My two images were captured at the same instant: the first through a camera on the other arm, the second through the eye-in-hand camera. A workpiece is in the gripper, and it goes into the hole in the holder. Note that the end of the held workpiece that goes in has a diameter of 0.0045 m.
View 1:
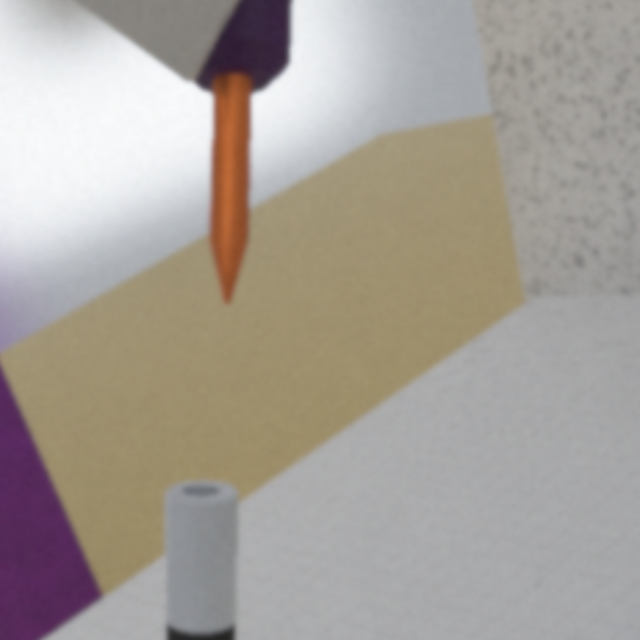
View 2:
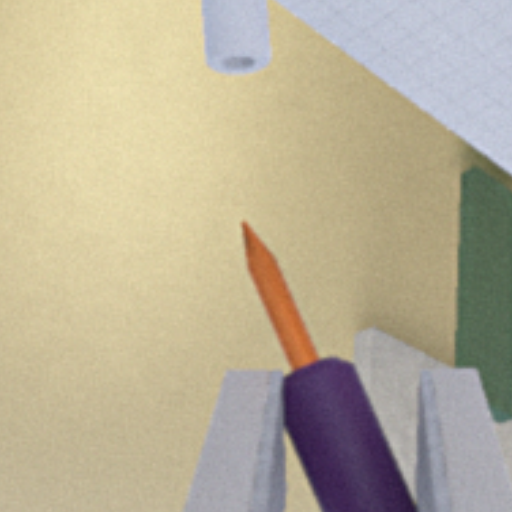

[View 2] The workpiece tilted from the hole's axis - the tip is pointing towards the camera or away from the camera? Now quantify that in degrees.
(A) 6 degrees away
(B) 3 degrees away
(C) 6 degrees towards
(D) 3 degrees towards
B

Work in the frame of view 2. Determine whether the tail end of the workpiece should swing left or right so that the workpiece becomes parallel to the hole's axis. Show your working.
Tip at (243, 221)
30 mm back along its center line: (325, 409)
If it were straight, that would be at (258, 426)
The difference has a component of 68.2 px right
At about 6.99 px/mm, that's 68.2 / 6.99 = 9.8 mm
Its tail end leans asin(9.8 / 30) = 19° that way, so its tip points left
=> Left
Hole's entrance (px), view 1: (201, 490)
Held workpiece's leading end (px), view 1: (227, 304)
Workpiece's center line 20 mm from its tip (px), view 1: (231, 115)
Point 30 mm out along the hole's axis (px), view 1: (202, 229)
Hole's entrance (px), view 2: (238, 62)
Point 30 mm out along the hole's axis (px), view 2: (253, 269)
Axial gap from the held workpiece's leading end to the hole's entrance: 22.3 mm
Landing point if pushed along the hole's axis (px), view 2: (232, 71)
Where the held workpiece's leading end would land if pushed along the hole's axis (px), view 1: (224, 494)

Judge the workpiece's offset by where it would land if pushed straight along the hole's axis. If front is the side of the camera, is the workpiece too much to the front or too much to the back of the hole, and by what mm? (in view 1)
Too much to the front, 1.5 mm.

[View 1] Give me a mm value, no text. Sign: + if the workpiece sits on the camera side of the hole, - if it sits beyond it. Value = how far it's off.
1.5
